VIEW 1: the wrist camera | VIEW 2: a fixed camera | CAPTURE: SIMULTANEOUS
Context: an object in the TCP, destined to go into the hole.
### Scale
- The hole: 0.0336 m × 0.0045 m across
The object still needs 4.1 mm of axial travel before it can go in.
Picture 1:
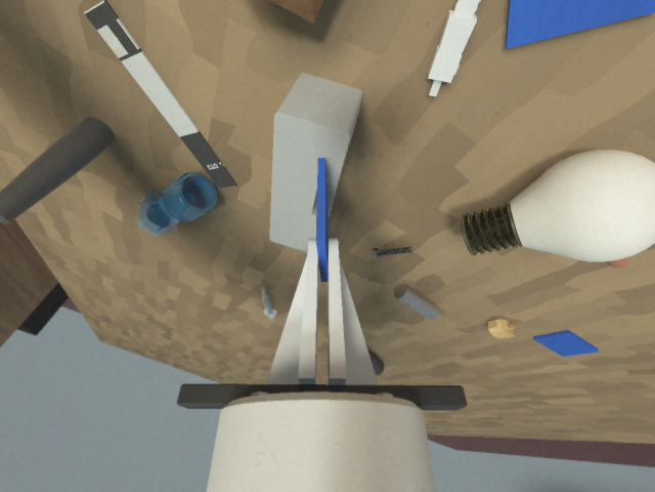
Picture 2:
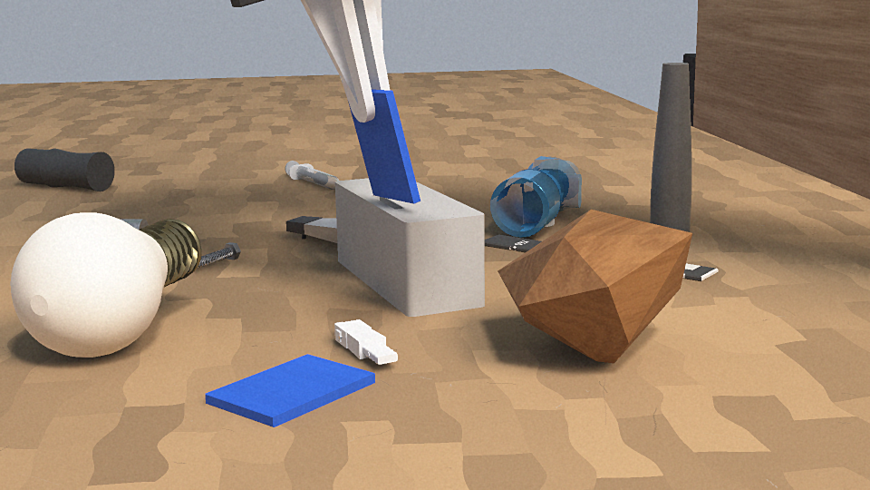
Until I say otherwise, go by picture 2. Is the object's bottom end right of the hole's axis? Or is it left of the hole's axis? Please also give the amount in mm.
right, 4 mm
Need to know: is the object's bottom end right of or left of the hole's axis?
right
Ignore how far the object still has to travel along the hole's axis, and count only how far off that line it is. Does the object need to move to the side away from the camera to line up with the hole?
Yes
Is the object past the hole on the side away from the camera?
No
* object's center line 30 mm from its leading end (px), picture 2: (378, 130)
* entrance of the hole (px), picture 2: (387, 201)
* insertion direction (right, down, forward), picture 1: [0.23, -0.77, 0.60]
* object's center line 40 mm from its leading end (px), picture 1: (323, 249)
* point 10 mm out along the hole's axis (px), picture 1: (315, 210)
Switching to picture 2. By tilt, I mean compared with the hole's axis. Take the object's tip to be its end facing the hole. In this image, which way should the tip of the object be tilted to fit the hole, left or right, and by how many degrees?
Left, 13 degrees
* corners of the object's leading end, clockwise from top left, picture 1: (317, 157), (325, 157), (328, 204), (321, 205)
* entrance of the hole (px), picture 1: (319, 197)
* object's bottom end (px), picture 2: (396, 198)
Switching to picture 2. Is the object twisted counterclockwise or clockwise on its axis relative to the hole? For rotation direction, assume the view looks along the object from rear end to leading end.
counterclockwise
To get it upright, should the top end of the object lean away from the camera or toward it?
away
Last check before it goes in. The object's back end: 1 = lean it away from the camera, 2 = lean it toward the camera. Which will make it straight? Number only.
1
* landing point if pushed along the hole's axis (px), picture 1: (325, 178)
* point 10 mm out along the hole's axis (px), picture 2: (386, 178)
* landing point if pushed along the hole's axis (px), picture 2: (396, 207)
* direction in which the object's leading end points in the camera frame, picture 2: [0.23, 0.92, 0.32]
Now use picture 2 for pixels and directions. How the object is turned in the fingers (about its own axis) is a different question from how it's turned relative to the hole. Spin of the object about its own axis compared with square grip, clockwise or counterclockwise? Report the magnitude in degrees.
counterclockwise, 3°
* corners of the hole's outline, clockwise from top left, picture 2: (370, 194), (379, 194), (405, 208), (395, 209)
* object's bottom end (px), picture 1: (323, 183)
